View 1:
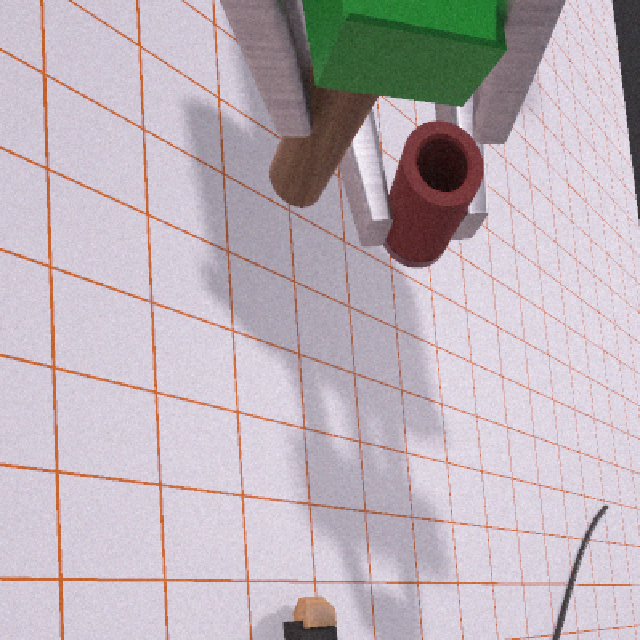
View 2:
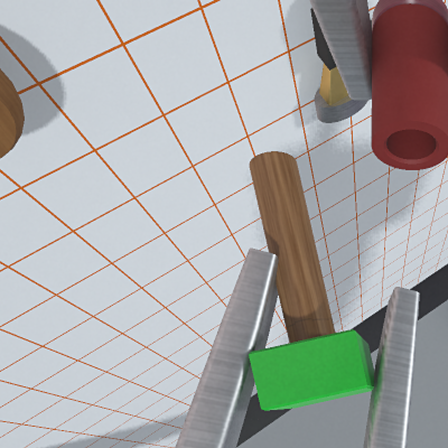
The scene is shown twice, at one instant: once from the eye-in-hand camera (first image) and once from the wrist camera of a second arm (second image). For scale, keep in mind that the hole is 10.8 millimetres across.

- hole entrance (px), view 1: x=443, y=163
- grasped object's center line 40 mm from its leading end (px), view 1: x=375, y=19
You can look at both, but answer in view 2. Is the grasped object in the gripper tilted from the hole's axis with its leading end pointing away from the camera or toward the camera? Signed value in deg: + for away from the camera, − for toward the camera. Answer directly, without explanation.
-0.8
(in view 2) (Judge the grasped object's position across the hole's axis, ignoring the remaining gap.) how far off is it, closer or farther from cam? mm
farther, 8.6 mm
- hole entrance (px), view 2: x=411, y=147
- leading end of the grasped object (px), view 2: x=273, y=165
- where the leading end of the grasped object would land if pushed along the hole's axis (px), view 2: x=273, y=155
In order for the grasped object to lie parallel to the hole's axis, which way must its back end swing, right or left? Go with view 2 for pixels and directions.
left
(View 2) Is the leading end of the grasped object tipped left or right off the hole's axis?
left
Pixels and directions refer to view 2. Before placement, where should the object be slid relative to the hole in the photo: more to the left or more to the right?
It should be slid more to the right.
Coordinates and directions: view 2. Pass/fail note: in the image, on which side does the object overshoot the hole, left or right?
Left
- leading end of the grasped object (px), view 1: x=296, y=179
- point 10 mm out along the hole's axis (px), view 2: x=411, y=193
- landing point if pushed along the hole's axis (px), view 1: x=295, y=186
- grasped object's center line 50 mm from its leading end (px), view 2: x=323, y=385
